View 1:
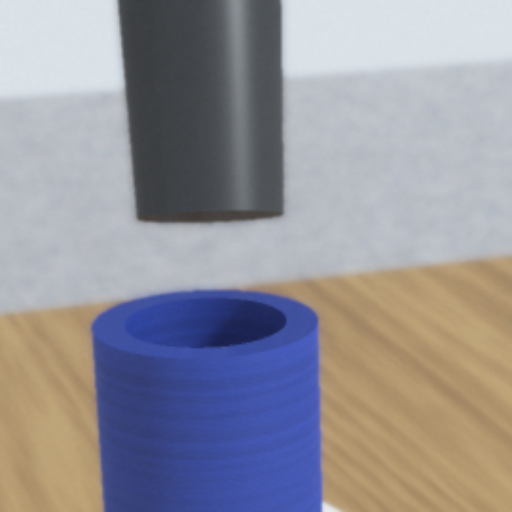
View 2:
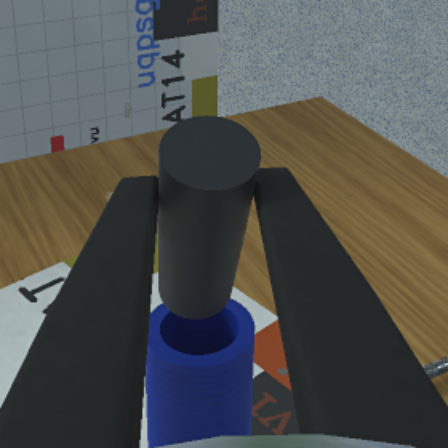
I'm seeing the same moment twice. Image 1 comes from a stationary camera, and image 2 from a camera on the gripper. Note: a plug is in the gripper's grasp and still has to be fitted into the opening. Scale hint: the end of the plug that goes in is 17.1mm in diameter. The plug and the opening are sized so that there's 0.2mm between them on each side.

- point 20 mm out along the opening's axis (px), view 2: [199, 250]
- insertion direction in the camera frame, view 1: [0.00, 0.93, 0.37]
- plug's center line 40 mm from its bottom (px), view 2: [209, 159]
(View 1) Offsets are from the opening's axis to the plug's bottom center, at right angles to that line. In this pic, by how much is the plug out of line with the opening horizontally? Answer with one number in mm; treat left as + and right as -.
-1 mm
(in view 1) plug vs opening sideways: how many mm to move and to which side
1 mm, left
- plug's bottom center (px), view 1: [210, 217]
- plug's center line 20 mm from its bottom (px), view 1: [201, 25]
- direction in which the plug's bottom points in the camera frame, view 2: [-0.13, 0.73, 0.67]
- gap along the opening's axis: 11 mm
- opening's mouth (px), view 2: [199, 327]
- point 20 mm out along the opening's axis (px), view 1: [197, 136]
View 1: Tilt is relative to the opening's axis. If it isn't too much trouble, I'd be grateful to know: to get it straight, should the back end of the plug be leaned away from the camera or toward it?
Toward
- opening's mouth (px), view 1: [205, 321]
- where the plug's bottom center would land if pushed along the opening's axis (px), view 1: [215, 320]
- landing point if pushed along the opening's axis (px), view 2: [195, 329]
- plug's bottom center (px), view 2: [195, 287]
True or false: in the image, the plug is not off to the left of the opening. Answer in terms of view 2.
False
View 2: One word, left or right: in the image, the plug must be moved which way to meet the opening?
right
